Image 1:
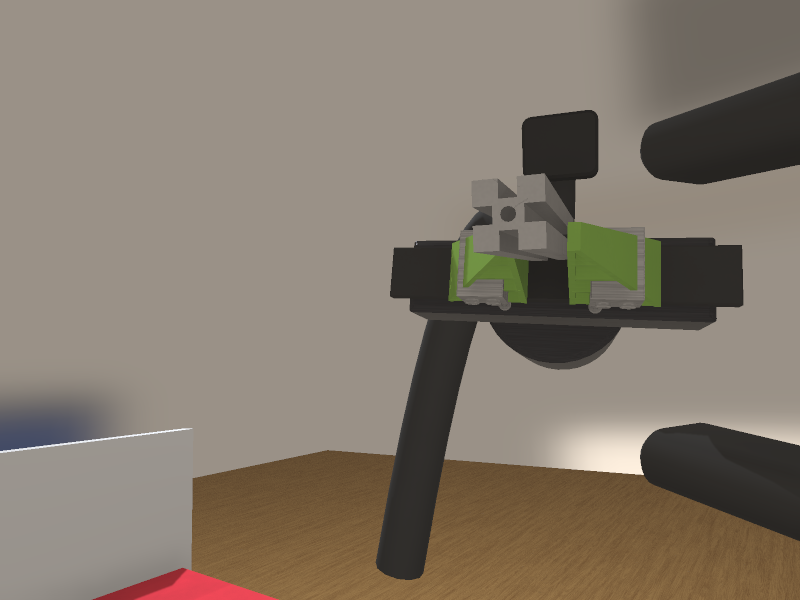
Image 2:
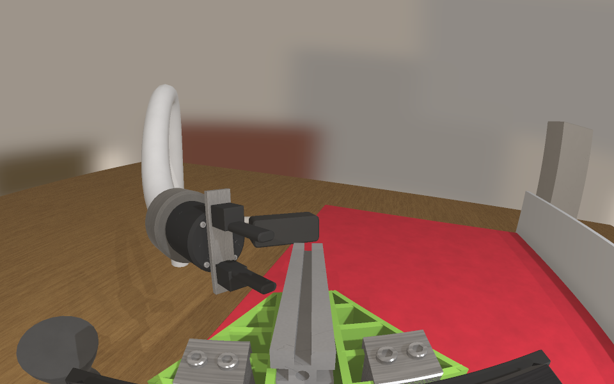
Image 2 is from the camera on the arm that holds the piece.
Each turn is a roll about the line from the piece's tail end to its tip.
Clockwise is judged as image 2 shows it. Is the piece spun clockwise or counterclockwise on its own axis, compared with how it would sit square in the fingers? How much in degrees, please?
3° clockwise
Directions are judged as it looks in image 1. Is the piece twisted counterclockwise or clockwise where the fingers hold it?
counterclockwise
